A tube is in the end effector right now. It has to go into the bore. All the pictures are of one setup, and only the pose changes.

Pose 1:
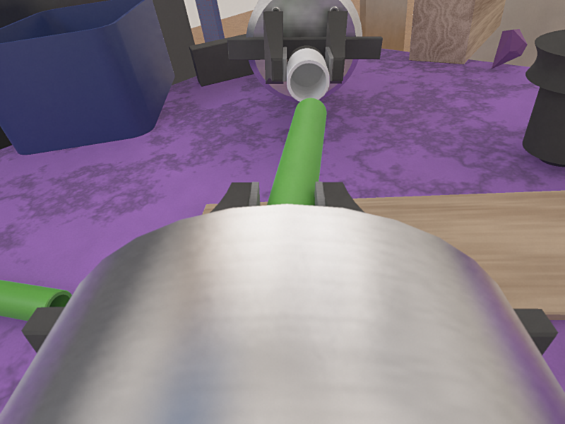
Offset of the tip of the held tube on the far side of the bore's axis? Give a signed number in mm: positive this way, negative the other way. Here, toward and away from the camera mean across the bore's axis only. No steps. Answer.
5.1
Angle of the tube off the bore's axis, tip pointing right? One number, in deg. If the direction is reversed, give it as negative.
7.4
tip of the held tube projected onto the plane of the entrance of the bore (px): (307, 92)

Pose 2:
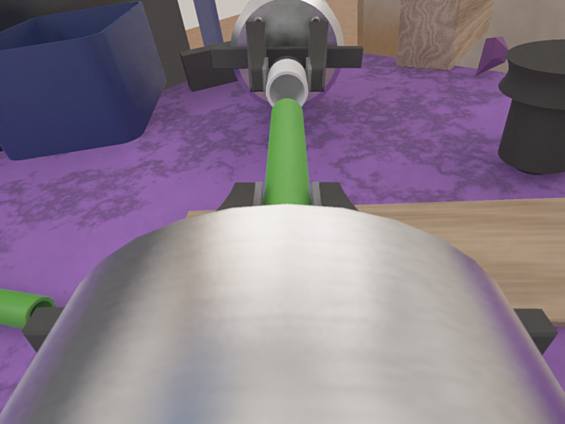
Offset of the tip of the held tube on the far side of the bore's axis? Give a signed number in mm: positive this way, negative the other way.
0.0
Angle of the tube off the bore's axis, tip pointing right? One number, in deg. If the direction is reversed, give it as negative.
0.0
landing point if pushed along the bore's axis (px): (287, 92)

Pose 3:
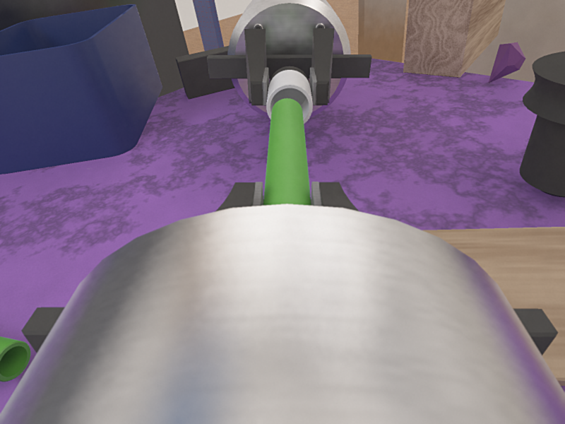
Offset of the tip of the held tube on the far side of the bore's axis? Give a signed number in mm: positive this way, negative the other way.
0.0
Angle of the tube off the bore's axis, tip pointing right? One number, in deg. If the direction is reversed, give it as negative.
0.0
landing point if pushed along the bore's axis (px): (287, 107)

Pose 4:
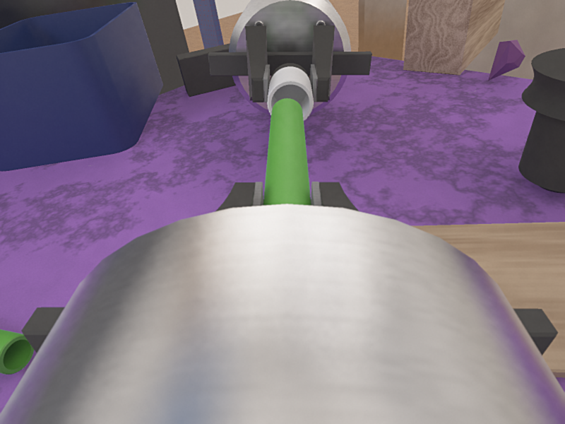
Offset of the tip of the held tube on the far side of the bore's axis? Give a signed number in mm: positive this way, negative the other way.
0.8
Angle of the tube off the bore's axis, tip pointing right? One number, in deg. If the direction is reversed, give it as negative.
0.0
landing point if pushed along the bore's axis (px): (287, 105)

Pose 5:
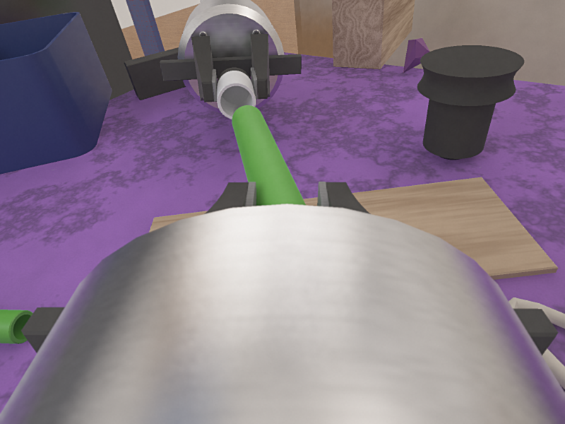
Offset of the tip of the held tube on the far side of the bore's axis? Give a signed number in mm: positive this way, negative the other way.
-8.2
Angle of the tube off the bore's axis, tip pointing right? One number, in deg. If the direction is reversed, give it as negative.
-4.2
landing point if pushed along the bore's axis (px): (242, 86)
